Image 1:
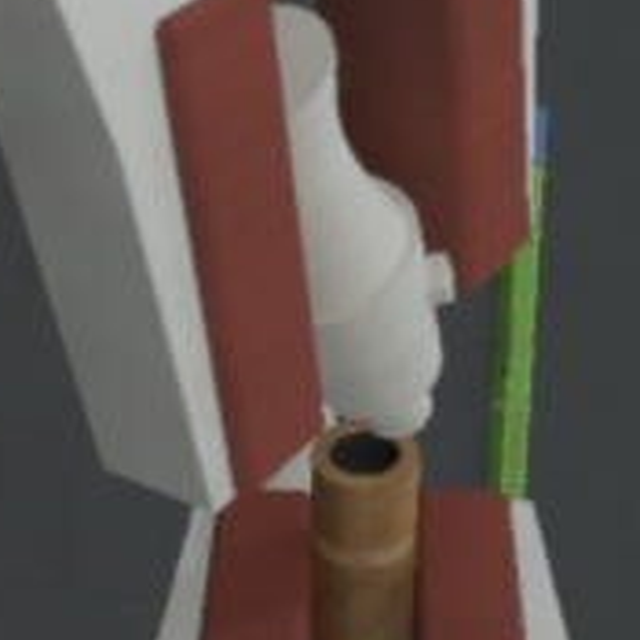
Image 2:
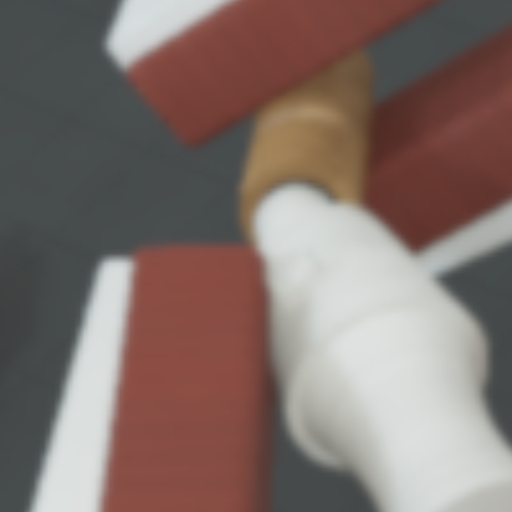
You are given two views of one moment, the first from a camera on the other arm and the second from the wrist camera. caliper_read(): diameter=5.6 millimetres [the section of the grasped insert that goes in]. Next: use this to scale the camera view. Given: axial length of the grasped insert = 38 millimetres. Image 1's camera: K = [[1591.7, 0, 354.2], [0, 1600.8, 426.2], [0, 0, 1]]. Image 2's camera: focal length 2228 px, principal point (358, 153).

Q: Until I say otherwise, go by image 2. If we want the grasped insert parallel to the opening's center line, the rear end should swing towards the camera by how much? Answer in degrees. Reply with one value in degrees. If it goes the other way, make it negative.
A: 1
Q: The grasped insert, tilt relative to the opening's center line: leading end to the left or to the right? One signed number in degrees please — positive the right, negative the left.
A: -24
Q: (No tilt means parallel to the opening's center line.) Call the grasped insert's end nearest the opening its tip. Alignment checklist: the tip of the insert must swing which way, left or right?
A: right
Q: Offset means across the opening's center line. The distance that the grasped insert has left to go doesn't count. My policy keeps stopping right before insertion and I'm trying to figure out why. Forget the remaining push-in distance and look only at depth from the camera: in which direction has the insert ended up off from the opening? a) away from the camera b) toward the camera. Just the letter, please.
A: b
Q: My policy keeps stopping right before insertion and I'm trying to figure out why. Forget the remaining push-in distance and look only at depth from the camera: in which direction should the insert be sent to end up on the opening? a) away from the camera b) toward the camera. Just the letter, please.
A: a
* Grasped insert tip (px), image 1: (399, 411)
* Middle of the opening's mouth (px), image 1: (364, 453)
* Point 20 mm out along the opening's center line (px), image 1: (366, 250)
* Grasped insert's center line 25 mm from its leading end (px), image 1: (303, 207)
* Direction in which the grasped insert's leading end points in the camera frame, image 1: [0.29, 0.56, 0.77]
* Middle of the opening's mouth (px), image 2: (300, 214)
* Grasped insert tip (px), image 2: (290, 217)
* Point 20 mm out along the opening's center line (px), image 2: (277, 365)
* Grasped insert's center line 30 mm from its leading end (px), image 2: (441, 476)
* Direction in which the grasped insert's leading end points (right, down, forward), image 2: [-0.34, -0.53, 0.78]
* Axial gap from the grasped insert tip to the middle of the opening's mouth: 6 mm
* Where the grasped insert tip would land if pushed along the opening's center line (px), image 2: (296, 177)
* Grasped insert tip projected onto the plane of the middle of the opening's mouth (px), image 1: (397, 466)
